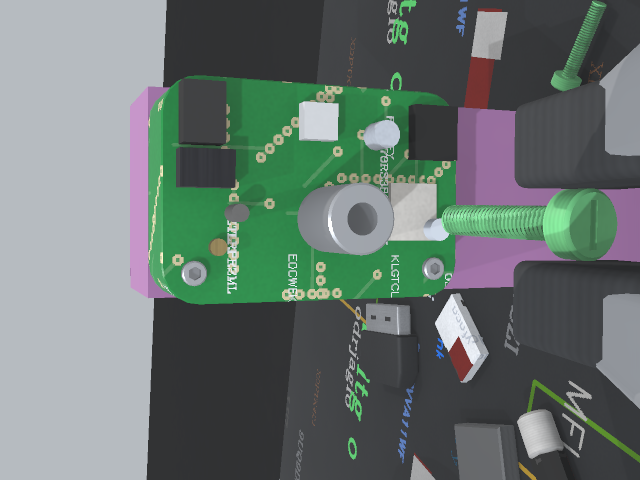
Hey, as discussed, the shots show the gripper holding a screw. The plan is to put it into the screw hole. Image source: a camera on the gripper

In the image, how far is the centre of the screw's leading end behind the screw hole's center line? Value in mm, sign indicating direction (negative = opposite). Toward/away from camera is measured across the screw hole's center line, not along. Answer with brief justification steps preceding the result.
Tip at (452, 219), screw hole at (362, 218)
Gap along the axis ≈ 28.8 mm
Pushed straight in, it lands at (362, 220)
Its miss has a component of 0.1 px toward the viewer
Scale that way ≈ 5.48 px/mm
Offset = 0.1 / 5.48 = 0.0 mm
So: 0.0

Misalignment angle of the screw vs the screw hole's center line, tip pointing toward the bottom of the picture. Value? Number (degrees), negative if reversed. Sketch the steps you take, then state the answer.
Tip at (452, 219)
20 mm back along its center line: (565, 224)
If it were straight, that would be at (551, 219)
The difference has a component of 4.9 px toward the bottom of the picture
At about 9.32 px/mm, that's 4.9 / 9.32 = 0.5 mm
Its tail end leans asin(0.5 / 20) = 1° that way, so its tip points toward the top of the picture
So: -1

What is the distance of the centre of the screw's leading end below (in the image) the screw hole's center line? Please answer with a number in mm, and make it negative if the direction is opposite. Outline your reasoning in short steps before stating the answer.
Tip at (452, 219), screw hole at (362, 218)
Gap along the axis ≈ 28.8 mm
Pushed straight in, it lands at (362, 220)
Its miss has a component of 1.5 px toward the bottom of the picture
Scale that way ≈ 6.01 px/mm
Offset = 1.5 / 6.01 = 0.2 mm
So: +0.2

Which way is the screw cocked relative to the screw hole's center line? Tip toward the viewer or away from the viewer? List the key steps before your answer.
If it were straight, the screw would be seen about 31° from end-on
It's seen about 37° from end-on
Its tail end leans 37 - 31 = 6° away from the viewer, so its tip points toward the viewer
So: toward
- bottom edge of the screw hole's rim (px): (362, 235)
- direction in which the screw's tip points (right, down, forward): [-0.45, -0.05, 0.89]
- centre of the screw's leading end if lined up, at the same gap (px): (453, 218)
